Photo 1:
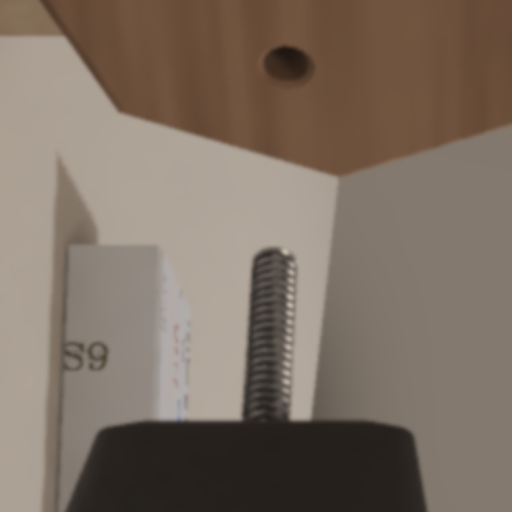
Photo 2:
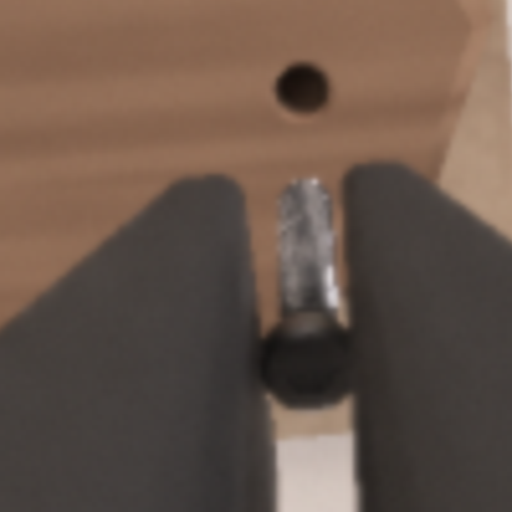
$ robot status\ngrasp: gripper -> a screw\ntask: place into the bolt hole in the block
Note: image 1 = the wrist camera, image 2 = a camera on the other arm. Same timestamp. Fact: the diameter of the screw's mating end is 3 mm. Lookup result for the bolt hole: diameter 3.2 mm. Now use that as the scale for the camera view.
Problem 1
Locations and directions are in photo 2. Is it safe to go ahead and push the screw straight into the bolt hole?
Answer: Yes. It's lined up and straight, so push it straight in.
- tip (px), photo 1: (274, 261)
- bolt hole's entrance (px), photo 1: (286, 67)
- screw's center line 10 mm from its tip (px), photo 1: (267, 382)
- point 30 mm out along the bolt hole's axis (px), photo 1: (264, 399)
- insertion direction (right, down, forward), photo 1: [0.00, -0.75, 0.66]
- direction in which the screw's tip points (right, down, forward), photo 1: [-0.01, -0.75, 0.66]
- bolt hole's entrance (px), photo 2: (302, 91)
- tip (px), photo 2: (305, 203)
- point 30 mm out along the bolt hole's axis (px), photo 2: (305, 286)
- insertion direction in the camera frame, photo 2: [-0.16, -0.46, 0.87]
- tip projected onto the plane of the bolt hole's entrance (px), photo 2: (303, 90)
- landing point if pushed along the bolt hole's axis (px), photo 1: (287, 68)

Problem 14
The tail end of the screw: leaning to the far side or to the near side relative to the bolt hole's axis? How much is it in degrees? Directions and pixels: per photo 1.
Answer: 0°

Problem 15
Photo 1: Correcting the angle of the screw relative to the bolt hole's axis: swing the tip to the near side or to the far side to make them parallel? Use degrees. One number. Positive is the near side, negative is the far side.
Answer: 0
